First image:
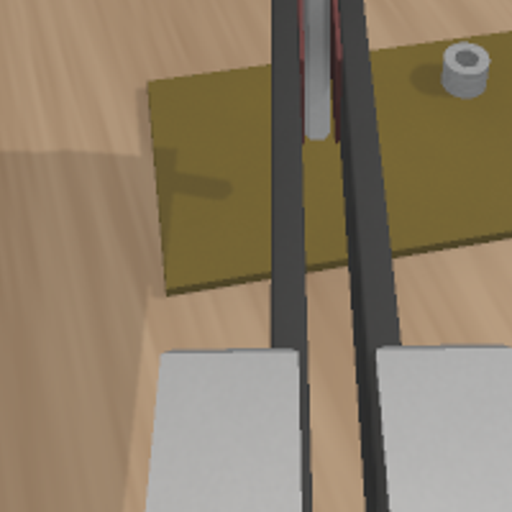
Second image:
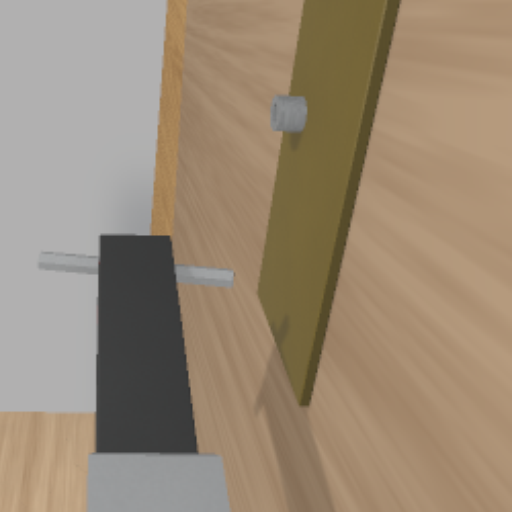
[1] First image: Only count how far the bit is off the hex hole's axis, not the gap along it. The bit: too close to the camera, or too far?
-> Too close
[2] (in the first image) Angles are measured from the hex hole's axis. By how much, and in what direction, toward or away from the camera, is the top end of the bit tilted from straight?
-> 6° away from the camera
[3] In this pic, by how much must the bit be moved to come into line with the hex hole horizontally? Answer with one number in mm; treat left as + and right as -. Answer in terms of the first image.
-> -25.8 mm
